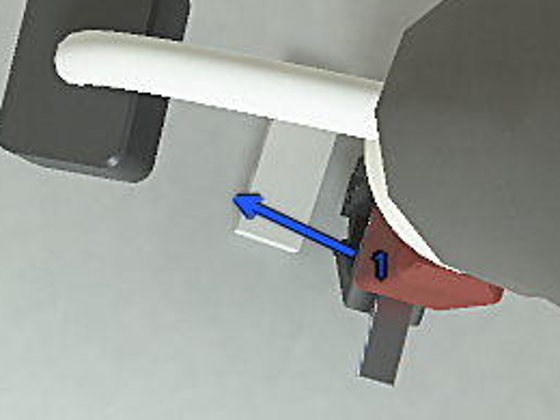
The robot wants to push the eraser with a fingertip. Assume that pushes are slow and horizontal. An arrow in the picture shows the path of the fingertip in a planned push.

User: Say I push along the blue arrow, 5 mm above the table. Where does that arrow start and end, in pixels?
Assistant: From (351, 252) to (239, 199)

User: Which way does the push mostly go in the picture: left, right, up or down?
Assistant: left

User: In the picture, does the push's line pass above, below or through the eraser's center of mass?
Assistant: Below it

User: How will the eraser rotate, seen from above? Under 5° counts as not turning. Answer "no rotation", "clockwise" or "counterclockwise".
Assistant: clockwise
